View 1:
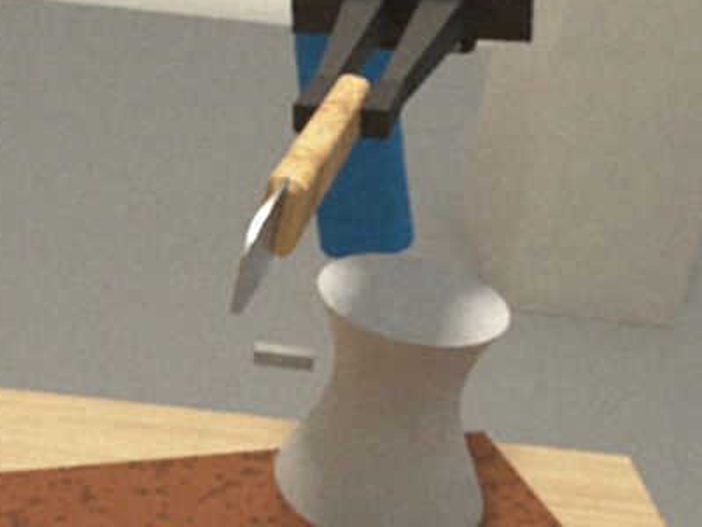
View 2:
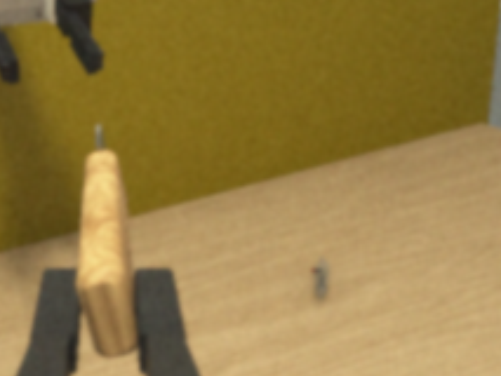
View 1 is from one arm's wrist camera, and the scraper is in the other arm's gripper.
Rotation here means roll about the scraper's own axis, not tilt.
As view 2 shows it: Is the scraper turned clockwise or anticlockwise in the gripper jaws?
Anticlockwise
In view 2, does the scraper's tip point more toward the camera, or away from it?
Away
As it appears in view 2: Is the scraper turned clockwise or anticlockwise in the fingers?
Anticlockwise
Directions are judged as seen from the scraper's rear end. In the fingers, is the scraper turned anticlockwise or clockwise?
Anticlockwise
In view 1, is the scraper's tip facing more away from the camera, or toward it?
Toward
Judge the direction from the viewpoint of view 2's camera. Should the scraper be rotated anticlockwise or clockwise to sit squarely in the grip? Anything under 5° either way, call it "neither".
Clockwise
